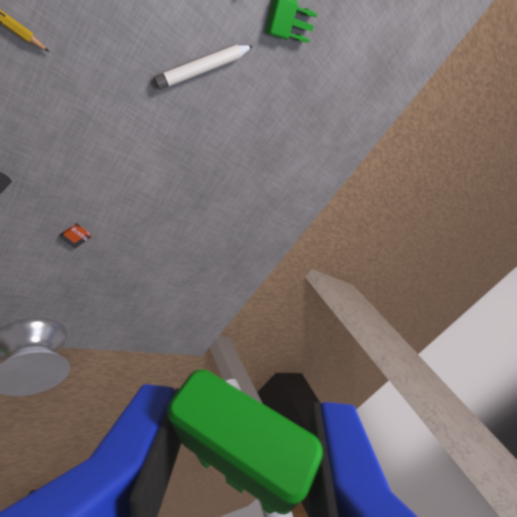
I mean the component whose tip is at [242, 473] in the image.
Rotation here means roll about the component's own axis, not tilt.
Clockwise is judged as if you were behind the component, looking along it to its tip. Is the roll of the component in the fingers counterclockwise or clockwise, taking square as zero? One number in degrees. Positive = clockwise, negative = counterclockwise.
25

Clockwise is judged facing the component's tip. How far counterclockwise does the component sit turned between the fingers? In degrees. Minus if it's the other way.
25

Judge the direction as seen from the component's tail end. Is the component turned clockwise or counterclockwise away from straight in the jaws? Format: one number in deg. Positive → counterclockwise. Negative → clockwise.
-25

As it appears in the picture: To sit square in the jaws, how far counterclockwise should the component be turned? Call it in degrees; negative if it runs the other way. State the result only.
25
